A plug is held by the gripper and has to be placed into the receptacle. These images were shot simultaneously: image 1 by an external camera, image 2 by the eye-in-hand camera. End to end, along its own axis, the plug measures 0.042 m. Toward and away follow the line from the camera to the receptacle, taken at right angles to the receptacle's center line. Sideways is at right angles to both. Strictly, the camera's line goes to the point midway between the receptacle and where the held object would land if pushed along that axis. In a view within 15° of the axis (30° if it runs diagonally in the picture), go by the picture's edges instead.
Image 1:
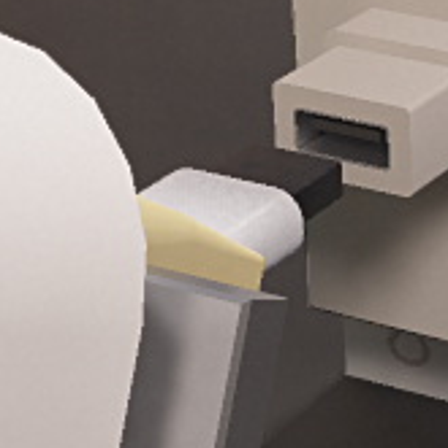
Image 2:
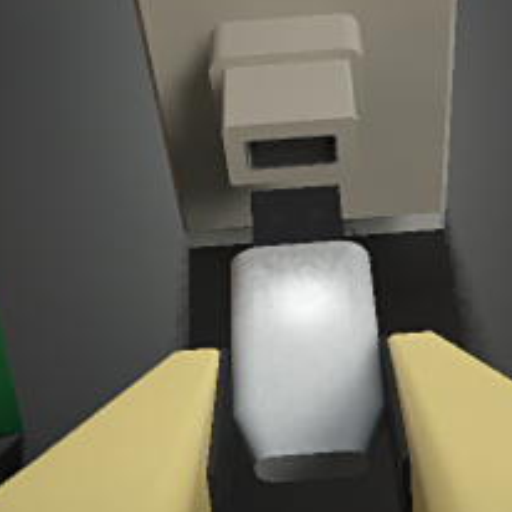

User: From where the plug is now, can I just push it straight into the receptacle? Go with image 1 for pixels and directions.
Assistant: Yes. It's lined up and straight, so guide it straight in.
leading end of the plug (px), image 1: x=298, y=168
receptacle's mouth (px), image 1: x=342, y=139
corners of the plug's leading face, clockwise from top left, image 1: x=253, y=141, x=342, y=160, x=344, y=196, x=256, y=177
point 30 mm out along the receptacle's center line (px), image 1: x=187, y=238
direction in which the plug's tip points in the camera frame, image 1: [0.45, -0.35, 0.82]
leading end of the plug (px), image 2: x=296, y=198
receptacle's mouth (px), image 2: x=291, y=152
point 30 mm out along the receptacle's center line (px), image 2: x=300, y=314
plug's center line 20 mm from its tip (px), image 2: x=302, y=310
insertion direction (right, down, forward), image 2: [-0.05, -0.76, 0.65]
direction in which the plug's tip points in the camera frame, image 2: [-0.05, -0.76, 0.65]
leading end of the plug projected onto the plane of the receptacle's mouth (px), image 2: x=293, y=152
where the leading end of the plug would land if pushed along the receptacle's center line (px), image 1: x=344, y=139

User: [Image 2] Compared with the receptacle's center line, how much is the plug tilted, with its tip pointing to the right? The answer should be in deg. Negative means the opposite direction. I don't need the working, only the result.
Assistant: 0

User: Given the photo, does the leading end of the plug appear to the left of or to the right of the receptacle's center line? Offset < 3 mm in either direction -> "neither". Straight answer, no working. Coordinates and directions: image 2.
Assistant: neither
